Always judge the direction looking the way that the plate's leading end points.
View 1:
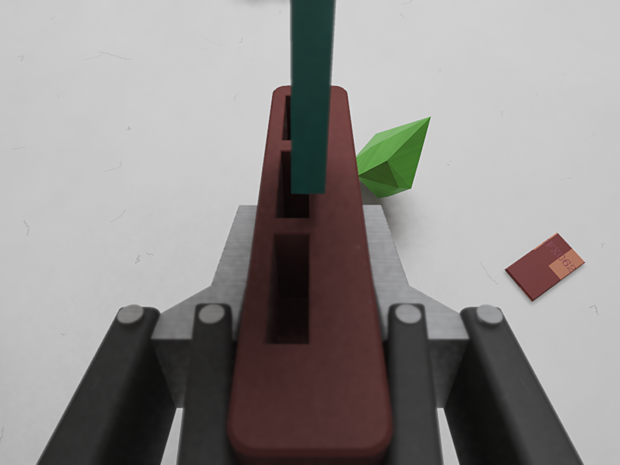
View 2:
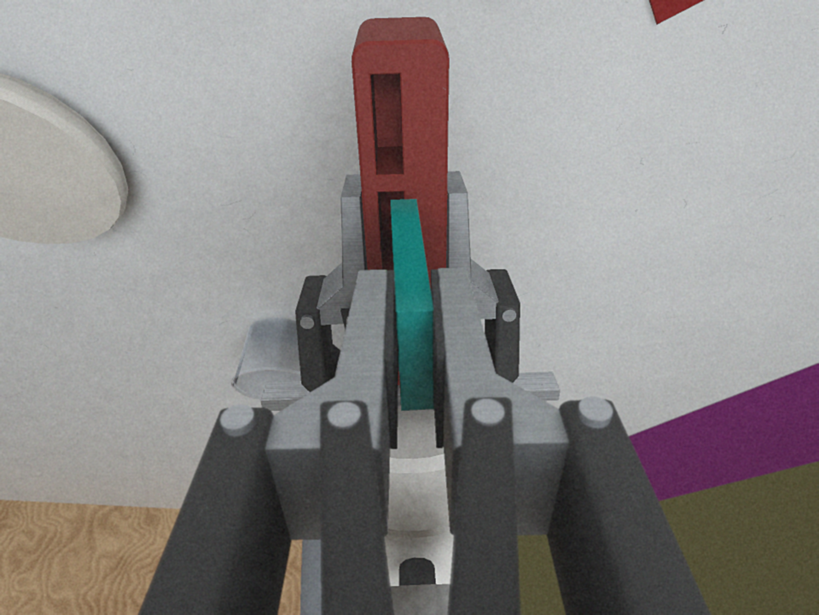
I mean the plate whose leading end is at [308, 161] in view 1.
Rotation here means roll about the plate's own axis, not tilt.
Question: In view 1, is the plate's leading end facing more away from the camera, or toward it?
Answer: away
